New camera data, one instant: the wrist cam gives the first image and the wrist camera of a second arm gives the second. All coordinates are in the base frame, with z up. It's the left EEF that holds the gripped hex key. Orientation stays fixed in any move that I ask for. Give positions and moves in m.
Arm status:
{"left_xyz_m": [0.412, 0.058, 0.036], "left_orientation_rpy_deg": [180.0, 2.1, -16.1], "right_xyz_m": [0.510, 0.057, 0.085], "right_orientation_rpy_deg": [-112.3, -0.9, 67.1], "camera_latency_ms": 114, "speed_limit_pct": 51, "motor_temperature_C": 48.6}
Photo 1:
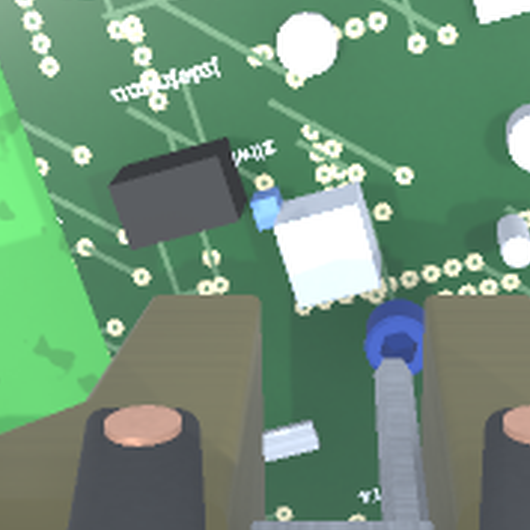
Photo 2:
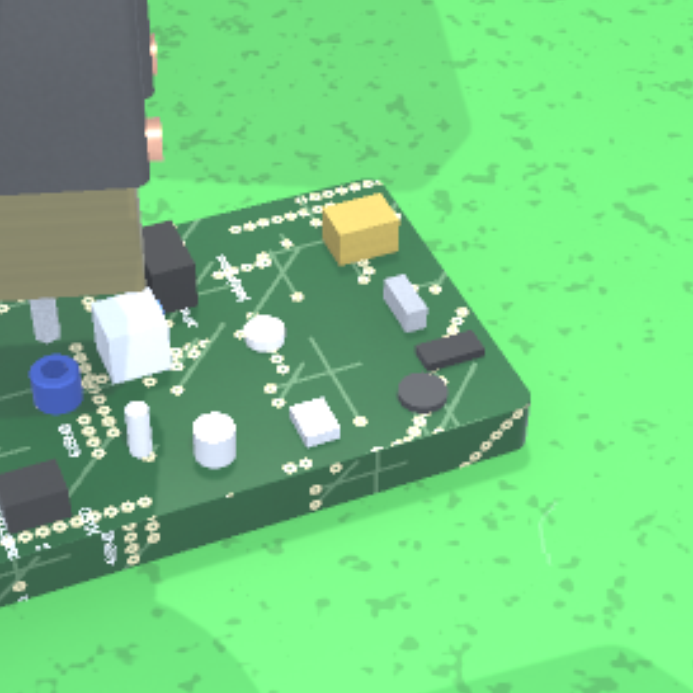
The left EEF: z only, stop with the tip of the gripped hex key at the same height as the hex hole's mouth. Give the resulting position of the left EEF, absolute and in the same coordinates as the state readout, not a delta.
[0.412, 0.058, 0.030]
